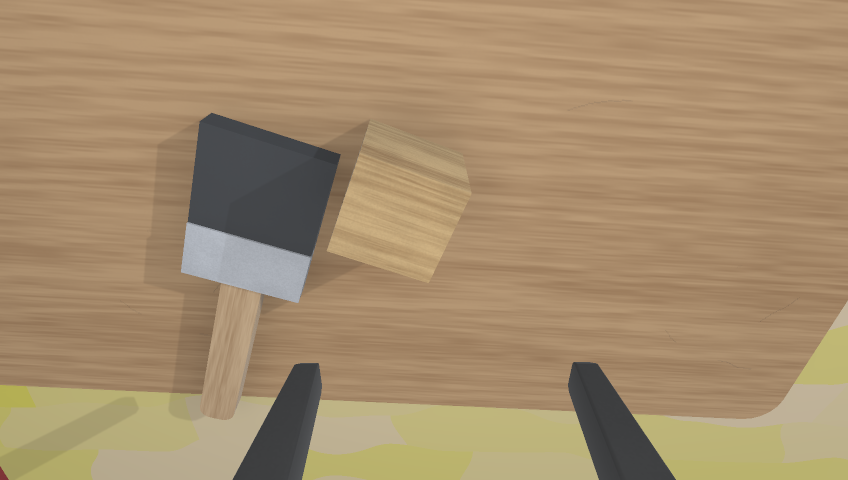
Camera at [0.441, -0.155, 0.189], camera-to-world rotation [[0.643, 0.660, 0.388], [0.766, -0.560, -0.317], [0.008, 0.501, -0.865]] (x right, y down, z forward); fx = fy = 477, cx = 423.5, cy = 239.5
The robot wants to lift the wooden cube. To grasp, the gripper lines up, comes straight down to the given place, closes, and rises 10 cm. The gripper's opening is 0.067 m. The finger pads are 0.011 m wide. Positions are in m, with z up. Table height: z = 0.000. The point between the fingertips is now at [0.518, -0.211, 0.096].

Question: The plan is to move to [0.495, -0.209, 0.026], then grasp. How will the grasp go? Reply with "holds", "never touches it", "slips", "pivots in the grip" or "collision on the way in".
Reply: holds

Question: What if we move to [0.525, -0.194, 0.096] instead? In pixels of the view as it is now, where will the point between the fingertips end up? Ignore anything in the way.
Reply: [510, 357]

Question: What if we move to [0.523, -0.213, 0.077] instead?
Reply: [446, 338]

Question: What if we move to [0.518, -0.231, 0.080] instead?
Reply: [393, 364]

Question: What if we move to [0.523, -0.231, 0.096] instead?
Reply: [399, 416]

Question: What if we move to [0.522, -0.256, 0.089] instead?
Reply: [339, 431]

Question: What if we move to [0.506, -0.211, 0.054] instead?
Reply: [416, 259]

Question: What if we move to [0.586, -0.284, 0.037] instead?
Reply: [408, 431]

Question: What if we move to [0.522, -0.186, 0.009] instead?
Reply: [488, 192]
